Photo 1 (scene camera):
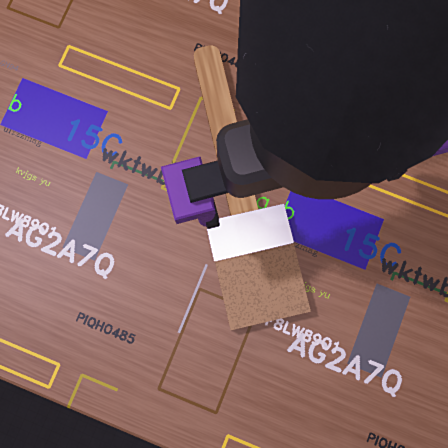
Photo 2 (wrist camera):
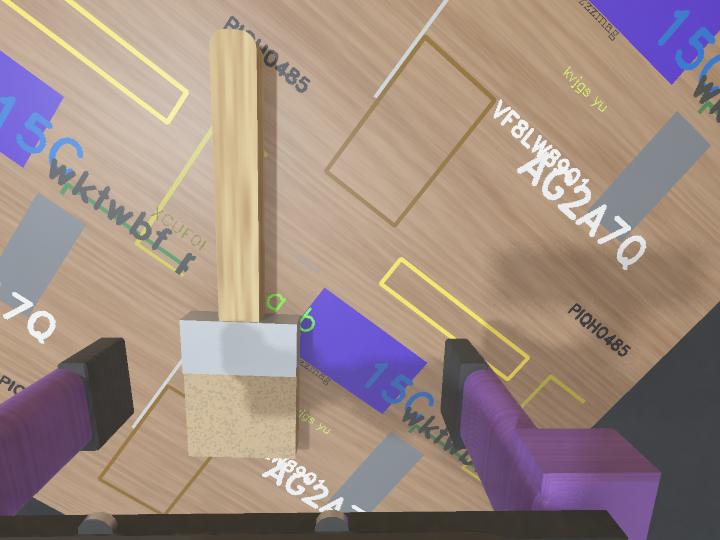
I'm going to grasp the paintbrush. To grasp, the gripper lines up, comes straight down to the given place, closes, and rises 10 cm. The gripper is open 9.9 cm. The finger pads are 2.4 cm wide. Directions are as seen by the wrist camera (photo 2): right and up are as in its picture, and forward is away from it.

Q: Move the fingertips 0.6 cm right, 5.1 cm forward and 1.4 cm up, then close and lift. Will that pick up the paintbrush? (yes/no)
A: no
